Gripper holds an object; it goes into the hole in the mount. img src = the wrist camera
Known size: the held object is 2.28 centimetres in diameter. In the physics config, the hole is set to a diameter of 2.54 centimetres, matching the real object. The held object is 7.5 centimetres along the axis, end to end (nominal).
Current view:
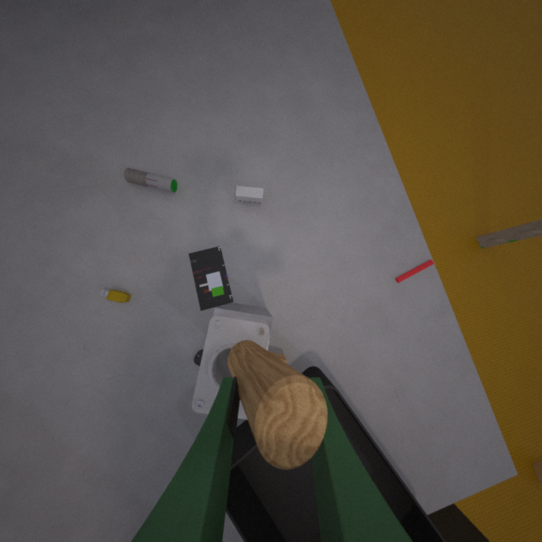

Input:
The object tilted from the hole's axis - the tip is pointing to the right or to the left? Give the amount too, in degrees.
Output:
Left, 12.9°
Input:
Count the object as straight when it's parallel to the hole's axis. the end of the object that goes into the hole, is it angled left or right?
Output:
left
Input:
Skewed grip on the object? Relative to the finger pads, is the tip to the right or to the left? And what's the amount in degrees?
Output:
Left, 18.7°
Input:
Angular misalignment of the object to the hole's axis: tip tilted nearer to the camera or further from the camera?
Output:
Further
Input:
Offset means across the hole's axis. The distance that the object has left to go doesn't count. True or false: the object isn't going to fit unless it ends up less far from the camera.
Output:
False
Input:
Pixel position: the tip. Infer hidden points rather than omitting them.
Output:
[245, 358]
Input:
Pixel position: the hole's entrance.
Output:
[231, 368]
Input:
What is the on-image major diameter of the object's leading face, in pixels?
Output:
34 px
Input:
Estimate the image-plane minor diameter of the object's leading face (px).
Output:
29 px
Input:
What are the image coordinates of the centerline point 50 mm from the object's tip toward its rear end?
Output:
[268, 387]
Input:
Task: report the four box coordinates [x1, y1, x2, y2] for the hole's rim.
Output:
[212, 348, 250, 389]
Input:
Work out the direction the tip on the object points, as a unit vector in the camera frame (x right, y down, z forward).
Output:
[-0.32, 0.22, 0.92]
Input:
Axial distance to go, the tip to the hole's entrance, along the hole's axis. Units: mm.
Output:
3.9 mm
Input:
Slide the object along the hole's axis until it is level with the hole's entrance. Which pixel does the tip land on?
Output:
[245, 356]
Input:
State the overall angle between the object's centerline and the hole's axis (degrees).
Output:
15.2°
